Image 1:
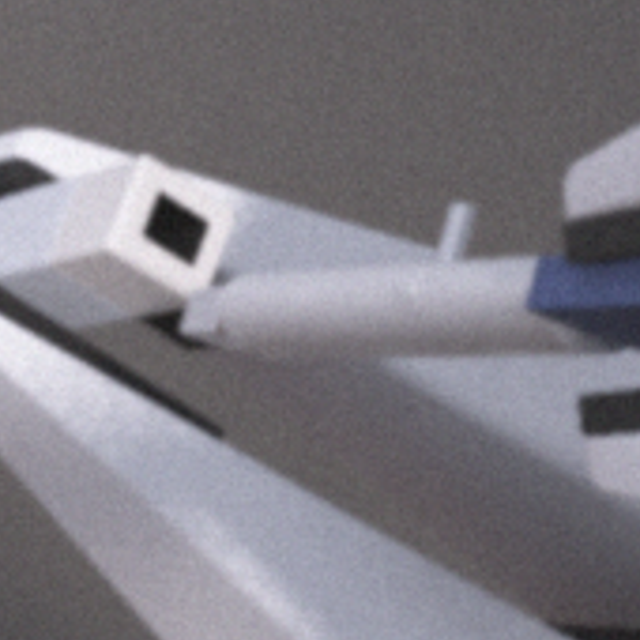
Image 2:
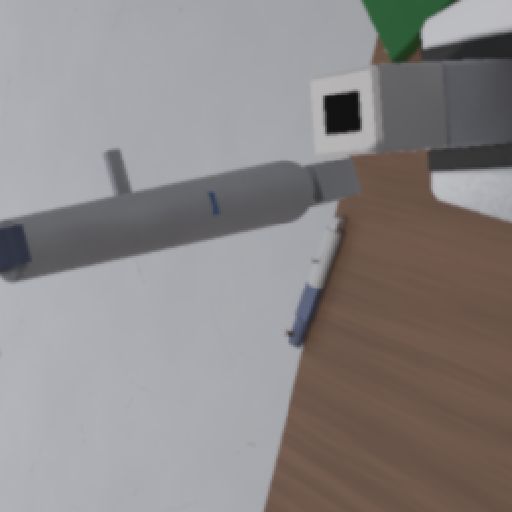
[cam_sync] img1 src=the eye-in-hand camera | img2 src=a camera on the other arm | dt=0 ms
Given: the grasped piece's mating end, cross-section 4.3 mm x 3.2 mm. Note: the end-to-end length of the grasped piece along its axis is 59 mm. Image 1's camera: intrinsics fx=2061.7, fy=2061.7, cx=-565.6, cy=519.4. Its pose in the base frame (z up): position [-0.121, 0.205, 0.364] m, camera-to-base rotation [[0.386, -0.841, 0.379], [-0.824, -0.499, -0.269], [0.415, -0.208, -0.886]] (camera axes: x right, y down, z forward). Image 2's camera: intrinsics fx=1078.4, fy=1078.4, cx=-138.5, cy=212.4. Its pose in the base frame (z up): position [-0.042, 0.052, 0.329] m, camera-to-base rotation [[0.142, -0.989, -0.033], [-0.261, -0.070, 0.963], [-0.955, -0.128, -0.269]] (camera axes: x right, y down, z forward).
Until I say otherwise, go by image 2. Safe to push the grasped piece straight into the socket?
No. Swing the grasped piece's rear end 6 degrees up in the image, pivoting on its tip. Roll it 11 degrees clockwise, as seen from its rear end. Move the grasped piece 5.8 mm up in the image and 3.2 mm farther from the camera. Then push it straight in.
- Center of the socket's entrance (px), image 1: x=176, y=229
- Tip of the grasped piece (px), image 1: x=210, y=319
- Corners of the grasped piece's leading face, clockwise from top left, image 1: x=190, y=287, x=242, y=306, x=230, y=351, x=178, y=333
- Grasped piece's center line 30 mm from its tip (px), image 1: x=570, y=305
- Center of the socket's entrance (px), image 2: x=342, y=112
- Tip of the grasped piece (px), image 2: x=341, y=179
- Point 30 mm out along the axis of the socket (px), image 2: x=31, y=131
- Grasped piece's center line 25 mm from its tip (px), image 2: x=79, y=235
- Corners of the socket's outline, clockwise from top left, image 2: x=322, y=95, x=359, y=88, x=362, y=131, x=325, y=135
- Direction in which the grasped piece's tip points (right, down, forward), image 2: [0.95, -0.19, 0.25]
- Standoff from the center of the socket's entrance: 3.0 mm
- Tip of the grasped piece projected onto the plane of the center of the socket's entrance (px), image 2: x=371, y=177
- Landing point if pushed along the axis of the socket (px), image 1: x=180, y=324
